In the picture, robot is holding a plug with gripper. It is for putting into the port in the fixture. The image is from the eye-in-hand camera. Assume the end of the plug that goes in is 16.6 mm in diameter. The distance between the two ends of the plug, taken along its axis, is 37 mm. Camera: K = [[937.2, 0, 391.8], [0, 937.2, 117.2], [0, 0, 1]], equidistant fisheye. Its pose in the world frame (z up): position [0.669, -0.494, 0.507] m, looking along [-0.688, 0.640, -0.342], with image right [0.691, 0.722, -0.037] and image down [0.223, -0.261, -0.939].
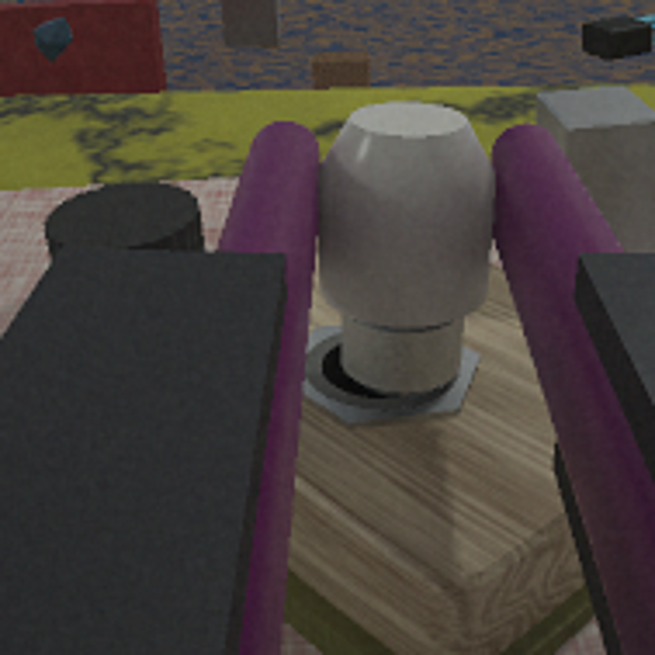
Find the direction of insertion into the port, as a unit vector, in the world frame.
[0.00, -0.08, -1.00]
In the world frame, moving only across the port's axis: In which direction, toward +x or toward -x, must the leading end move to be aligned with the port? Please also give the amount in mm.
-x, 3.7 mm
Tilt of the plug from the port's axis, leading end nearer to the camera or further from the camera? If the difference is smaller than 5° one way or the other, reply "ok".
ok
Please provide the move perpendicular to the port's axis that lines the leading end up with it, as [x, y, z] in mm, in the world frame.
[-3.7, -0.2, 0.0]
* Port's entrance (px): (381, 365)
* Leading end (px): (400, 374)
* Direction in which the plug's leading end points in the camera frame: [-0.02, 0.96, 0.29]
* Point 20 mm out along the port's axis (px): (384, 237)
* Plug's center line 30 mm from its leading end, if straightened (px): (407, 173)
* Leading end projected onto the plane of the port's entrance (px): (400, 375)
